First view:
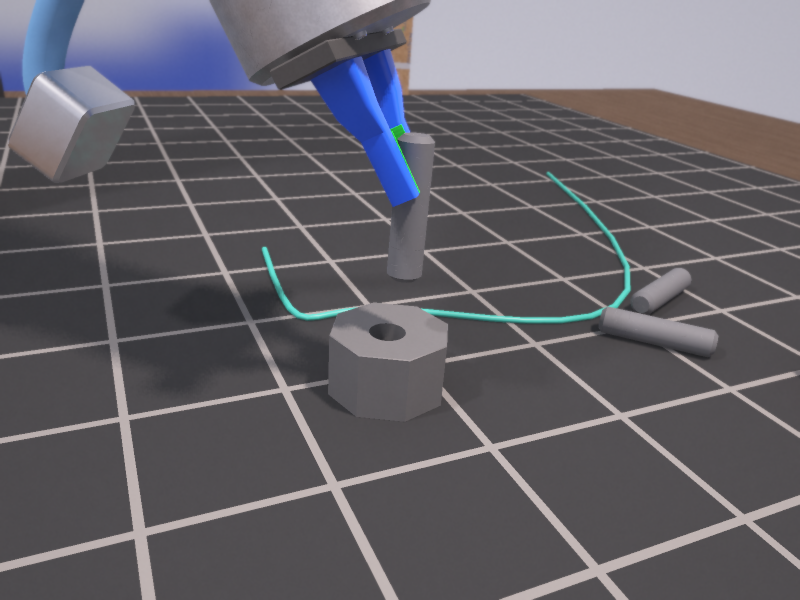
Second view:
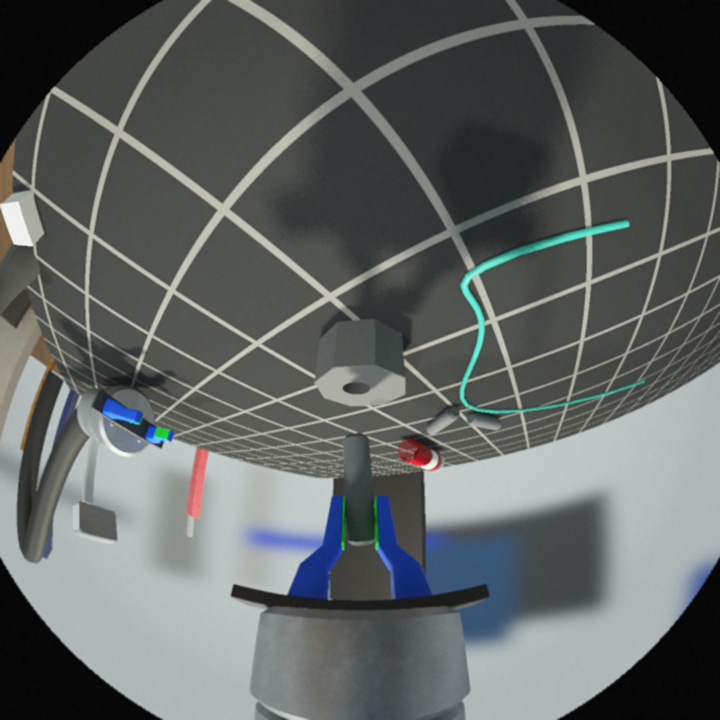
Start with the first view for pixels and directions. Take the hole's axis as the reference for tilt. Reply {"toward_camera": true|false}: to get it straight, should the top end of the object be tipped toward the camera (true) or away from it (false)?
{"toward_camera": true}
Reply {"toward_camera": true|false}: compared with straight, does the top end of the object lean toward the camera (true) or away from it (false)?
{"toward_camera": false}
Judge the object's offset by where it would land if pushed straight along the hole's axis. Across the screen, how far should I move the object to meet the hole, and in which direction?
5 mm to the left
